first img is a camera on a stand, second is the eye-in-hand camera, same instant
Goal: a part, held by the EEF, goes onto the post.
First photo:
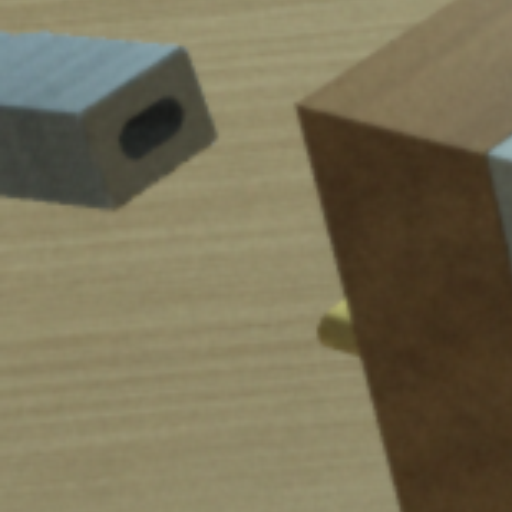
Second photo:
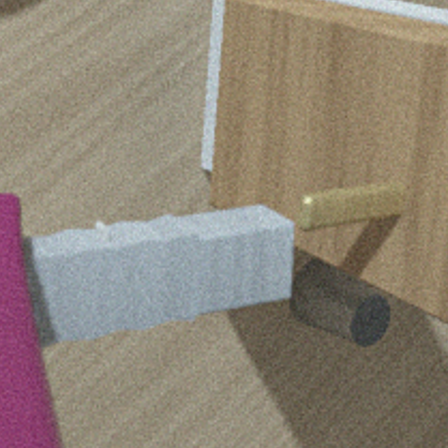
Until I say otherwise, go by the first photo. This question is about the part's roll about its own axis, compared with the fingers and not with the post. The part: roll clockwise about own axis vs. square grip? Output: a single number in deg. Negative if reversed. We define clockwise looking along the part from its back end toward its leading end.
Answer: 0

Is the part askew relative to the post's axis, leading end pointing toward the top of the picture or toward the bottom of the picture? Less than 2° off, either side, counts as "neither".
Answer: up

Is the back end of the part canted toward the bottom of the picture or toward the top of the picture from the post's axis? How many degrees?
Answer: down, 6°

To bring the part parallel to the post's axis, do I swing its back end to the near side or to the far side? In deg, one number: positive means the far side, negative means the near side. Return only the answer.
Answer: -2

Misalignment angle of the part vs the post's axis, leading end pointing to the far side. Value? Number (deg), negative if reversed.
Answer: -2

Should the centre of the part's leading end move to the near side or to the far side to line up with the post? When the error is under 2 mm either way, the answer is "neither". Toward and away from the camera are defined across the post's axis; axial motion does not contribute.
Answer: far side

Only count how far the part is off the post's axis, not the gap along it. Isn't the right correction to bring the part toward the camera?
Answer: No
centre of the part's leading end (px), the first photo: (151, 127)
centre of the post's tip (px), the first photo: (340, 314)
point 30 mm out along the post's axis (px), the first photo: (30, 222)
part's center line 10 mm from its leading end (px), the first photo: (48, 116)
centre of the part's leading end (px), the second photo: (276, 250)
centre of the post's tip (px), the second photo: (301, 213)
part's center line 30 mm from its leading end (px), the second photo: (67, 285)
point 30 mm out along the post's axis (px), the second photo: (130, 239)
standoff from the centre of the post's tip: 15 mm
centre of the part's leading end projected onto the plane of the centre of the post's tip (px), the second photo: (357, 236)
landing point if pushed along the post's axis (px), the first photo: (308, 170)
